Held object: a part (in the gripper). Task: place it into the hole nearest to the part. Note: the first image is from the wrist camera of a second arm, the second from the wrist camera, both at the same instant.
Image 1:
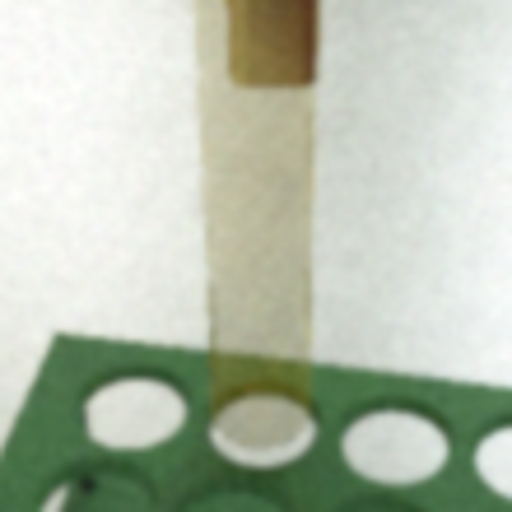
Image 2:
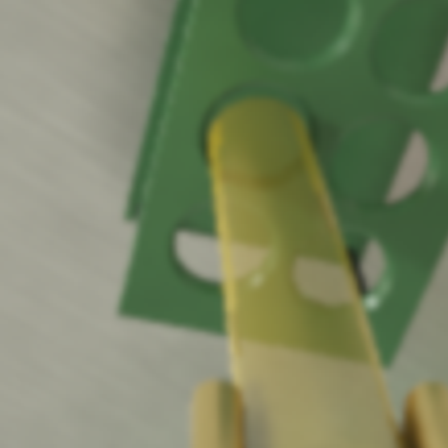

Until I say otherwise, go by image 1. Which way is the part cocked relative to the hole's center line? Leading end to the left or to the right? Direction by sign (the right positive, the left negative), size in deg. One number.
0.0

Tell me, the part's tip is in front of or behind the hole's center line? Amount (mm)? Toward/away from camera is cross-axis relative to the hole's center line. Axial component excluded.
Behind, 0.4 mm

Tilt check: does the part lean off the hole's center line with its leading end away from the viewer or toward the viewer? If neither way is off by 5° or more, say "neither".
neither
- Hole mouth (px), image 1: (262,421)
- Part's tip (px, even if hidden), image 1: (261,416)
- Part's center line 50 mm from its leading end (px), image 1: (258,253)
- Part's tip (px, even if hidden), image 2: (257,140)
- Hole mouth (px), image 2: (259,137)
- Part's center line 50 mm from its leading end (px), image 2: (281,248)
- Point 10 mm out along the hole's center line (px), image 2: (263,154)
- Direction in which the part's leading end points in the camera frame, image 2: [-0.02, -0.66, 0.75]
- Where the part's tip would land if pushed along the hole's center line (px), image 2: (257,138)
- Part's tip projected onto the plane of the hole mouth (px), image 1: (261,419)
